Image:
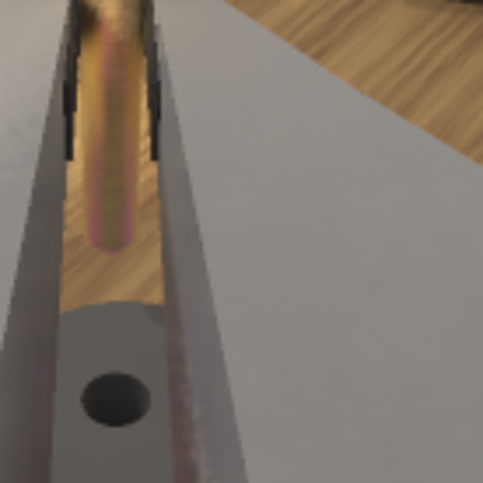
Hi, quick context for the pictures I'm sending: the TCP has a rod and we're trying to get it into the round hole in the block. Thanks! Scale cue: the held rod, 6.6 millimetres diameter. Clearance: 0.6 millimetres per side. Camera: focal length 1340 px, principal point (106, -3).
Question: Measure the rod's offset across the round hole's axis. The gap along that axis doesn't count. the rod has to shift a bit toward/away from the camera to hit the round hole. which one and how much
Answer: toward, 17 mm
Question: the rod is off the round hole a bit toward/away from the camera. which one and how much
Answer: away, 17 mm
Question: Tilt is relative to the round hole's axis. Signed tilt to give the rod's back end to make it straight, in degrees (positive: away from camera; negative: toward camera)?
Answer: +9°
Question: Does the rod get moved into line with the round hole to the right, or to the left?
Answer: right
